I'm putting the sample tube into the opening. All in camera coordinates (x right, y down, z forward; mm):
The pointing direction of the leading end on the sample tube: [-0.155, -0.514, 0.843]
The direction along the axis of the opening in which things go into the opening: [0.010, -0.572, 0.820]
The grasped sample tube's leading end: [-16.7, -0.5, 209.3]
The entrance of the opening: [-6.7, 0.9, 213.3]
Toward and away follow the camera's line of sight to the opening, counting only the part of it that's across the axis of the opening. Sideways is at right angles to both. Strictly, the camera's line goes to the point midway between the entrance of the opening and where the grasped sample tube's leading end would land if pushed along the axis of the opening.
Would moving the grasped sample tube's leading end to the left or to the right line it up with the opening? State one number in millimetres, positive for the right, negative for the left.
+10.3

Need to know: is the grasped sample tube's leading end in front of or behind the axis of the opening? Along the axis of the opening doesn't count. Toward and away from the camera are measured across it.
In front

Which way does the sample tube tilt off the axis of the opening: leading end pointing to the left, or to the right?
Left

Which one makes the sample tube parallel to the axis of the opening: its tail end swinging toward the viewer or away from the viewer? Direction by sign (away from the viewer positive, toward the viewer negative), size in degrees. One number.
+5
